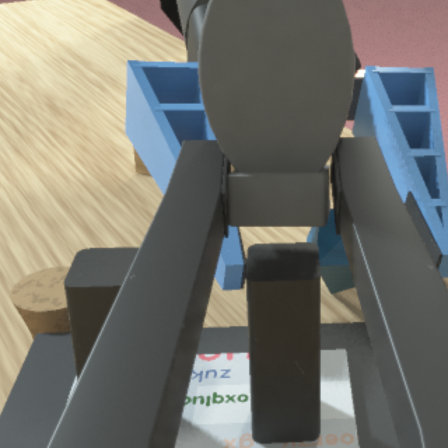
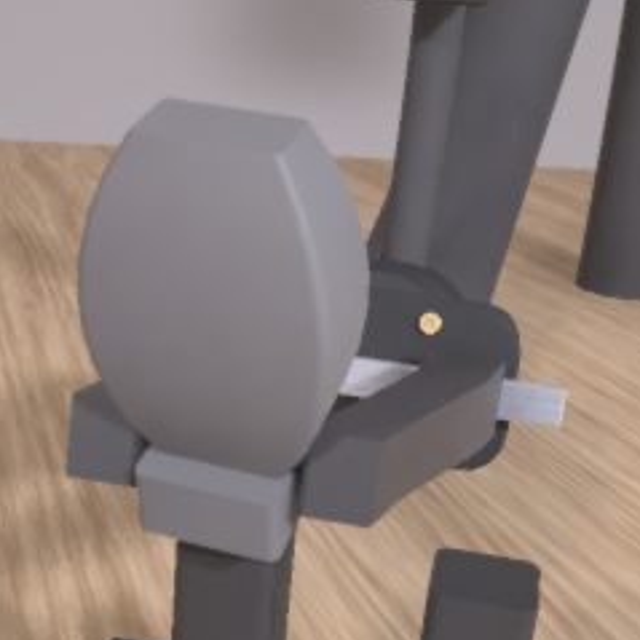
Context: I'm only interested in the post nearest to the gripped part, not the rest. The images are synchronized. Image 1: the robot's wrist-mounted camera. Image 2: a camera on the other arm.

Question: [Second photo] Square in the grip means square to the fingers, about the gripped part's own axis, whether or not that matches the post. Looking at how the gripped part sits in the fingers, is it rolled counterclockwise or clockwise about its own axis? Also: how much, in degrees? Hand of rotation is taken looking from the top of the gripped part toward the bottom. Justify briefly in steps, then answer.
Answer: Across its bottom, its midline runs from [167, 484] to [301, 516]
Square in the fingers, that would run from [165, 489] to [303, 512]
So it's rolled about 6° clockwise
Answer: 6 degrees clockwise
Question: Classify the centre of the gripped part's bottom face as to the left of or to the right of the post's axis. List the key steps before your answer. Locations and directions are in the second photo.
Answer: Bottom at [233, 500], post at [237, 534]
Gap along the axis ≈ 7.6 mm
Pushed straight on, it lands at [230, 549]
Its miss has a component of 6.7 px left
Scale that way ≈ 6.99 px/mm
Offset = 6.7 / 6.99 = 1.0 mm
Answer: left
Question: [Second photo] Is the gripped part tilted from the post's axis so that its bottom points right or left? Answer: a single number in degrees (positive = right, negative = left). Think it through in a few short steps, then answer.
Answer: Bottom at [233, 500]
50 mm back along its center line: [221, 159]
If it were straight, that would be at [259, 125]
The difference has a component of 33.4 px left
At about 8.77 px/mm, that's 33.4 / 8.77 = 3.8 mm
Its top leans asin(3.8 / 50) = 4° that way, so its bottom points right
Answer: 4
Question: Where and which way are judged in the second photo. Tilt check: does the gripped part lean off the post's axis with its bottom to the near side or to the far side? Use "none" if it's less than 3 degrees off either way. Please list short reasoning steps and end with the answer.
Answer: If it were straight, the gripped part would be seen about 65° from end-on
It's seen about 48° from end-on
Its top leans 65 - 48 = 17° to the near side, so its bottom points to the far side
Answer: far side
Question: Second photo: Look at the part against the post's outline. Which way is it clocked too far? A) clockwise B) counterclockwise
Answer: A
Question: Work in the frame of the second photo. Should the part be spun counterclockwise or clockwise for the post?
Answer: Counterclockwise
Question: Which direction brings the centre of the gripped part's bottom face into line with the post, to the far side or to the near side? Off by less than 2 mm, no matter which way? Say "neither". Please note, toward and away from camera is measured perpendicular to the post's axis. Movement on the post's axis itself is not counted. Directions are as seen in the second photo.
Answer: far side
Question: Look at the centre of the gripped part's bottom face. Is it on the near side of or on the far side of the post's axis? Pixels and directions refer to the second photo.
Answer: near side
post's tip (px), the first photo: [283, 261]
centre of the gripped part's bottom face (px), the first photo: [281, 218]
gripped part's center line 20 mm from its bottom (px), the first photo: [280, 123]
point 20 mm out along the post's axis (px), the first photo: [281, 174]
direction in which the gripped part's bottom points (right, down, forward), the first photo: [0.01, 1.00, 0.08]
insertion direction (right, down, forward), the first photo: [-0.01, 0.92, 0.38]
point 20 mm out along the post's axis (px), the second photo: [247, 405]
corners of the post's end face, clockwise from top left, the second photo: [202, 505], [299, 521], [276, 567], [171, 548]
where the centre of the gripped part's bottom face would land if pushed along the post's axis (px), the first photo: [282, 249]
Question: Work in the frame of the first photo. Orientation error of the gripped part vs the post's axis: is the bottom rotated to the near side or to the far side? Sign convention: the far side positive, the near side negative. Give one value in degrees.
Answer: -18
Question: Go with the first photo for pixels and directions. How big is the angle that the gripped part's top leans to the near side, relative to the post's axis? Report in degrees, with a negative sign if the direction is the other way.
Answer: -18
